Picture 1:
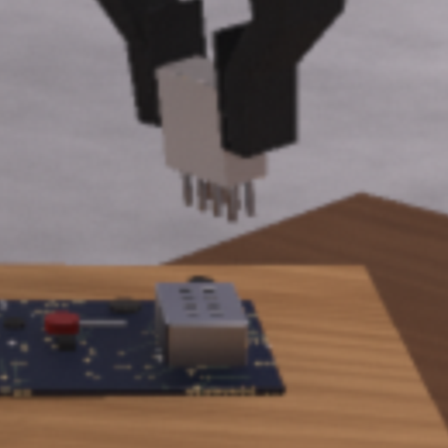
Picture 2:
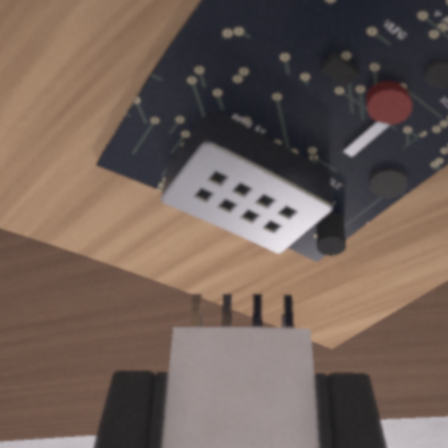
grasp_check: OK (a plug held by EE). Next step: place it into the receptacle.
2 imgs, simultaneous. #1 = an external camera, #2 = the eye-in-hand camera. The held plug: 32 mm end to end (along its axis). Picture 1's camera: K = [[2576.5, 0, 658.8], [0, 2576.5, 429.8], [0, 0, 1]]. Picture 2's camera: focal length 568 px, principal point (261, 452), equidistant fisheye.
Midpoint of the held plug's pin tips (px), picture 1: (219, 210)
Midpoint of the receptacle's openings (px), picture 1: (201, 302)
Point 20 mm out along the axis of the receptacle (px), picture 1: (203, 216)
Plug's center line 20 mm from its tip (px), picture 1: (212, 123)
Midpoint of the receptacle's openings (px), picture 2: (246, 203)
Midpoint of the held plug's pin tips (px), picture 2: (242, 306)
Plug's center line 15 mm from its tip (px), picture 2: (241, 378)
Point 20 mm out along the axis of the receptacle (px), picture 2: (241, 288)
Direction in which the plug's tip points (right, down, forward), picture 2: [-0.01, -0.89, 0.45]
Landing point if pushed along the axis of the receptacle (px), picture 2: (247, 220)
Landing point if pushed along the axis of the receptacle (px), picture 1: (216, 298)
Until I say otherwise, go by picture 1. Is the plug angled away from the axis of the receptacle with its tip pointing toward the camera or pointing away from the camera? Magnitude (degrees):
3 degrees away
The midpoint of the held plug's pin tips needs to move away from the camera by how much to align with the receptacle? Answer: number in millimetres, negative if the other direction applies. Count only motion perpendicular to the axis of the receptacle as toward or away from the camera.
-3.1
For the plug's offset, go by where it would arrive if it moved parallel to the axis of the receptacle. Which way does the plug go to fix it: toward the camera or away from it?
Toward the camera, 3.1 mm.
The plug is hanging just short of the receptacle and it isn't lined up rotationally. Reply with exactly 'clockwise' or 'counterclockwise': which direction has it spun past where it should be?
counterclockwise
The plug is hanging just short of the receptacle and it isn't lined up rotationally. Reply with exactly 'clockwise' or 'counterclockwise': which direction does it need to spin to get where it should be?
clockwise
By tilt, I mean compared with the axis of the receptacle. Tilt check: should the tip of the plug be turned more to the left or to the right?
left
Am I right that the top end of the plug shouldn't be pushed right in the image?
No
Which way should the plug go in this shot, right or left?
It should go left.
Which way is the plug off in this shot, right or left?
It's off to the right.
